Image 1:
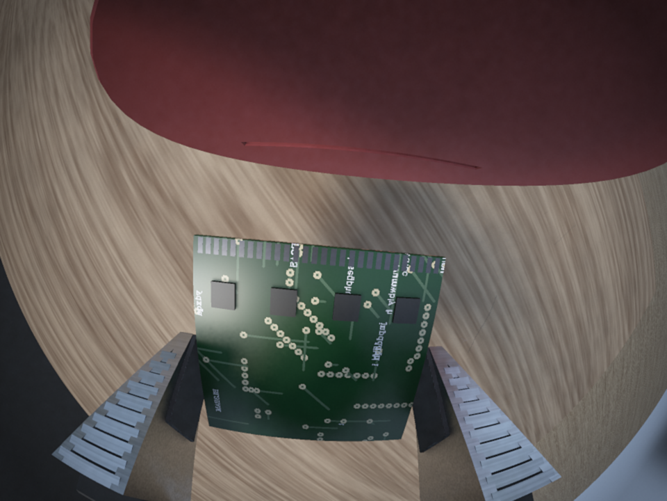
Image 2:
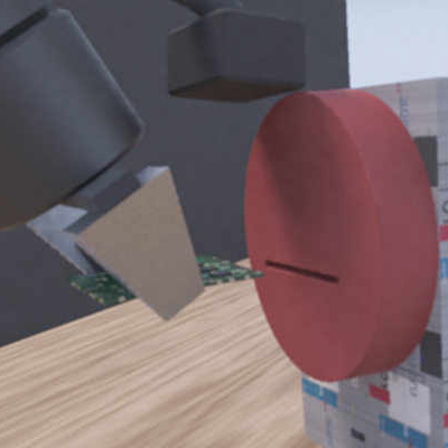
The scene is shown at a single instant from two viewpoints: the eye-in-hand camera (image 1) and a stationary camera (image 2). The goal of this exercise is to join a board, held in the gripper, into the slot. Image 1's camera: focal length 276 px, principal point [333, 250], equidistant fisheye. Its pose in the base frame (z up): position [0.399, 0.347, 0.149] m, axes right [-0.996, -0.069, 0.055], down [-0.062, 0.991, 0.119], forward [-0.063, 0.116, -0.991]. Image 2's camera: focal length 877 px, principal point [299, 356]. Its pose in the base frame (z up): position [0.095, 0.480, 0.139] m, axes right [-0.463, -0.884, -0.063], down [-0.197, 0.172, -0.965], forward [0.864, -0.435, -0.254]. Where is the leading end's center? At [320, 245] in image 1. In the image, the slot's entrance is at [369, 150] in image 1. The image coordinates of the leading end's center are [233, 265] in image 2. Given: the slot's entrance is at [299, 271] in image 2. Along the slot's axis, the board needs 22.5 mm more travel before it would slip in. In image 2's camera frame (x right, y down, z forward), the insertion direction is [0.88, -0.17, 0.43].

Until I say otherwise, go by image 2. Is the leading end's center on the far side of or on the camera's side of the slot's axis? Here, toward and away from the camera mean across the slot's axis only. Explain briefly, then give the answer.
Image 2: leading end at [233, 265], slot at [299, 271]
Image 1: leading end at [320, 245], slot at [369, 150]
Let g be the gap along the axis, d the offset away from image 2's camera, and s the offset downward in image 2
s ≈ -5.8 mm
In image 2 it looks 24.1 mm out along the axis: 0.89 g + 0.45 d = 24.1
In image 1 it looks -9.0 mm across the axis (right is positive): -1.0 d = -9.0
Solving: g = 22.5 mm, d = 9.0 mm
Final answer: far side

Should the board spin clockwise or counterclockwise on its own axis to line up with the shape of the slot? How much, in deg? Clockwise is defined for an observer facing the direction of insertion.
0 degrees

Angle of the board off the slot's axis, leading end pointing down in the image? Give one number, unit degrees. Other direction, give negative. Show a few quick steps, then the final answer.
Leading end at [233, 265]
50 mm back along its center line: [102, 286]
If it were straight, that would be at [102, 283]
The difference has a component of 3.5 px down in the image
At about 2.86 px/mm, that's 3.5 / 2.86 = 1.2 mm
Its rear end leans asin(1.2 / 50) = 1° that way, so its leading end points up in the image
Final answer: -1

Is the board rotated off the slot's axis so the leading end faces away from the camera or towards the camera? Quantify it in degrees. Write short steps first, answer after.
If it were straight, the board would be seen about 67° from end-on
It's seen about 69° from end-on
Its rear end leans 69 - 67 = 2° away from the camera, so its leading end points towards the camera
Final answer: towards, 2 degrees
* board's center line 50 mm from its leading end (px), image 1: [306, 423]
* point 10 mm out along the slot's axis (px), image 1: [366, 192]
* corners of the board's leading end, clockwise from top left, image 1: [196, 234], [199, 234], [439, 255], [442, 256]
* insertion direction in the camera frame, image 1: [0.07, -0.99, -0.12]
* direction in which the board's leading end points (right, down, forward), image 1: [0.10, -0.98, -0.14]
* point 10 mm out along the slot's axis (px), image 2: [275, 275]
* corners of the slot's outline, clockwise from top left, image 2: [265, 259], [338, 277], [338, 285], [265, 266]
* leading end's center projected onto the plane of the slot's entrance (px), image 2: [286, 257]
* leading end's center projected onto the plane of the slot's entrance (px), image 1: [327, 142]

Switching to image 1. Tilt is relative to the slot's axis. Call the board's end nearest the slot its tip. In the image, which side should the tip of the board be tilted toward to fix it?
Left

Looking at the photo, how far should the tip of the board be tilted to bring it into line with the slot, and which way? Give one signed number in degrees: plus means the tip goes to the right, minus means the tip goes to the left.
-2°
